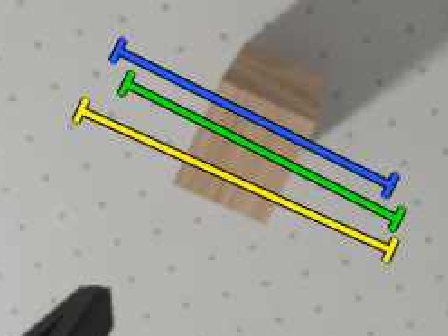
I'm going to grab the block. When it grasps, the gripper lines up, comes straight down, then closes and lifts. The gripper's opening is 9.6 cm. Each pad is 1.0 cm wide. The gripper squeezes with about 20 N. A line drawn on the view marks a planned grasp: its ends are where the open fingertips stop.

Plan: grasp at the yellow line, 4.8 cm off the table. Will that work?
No
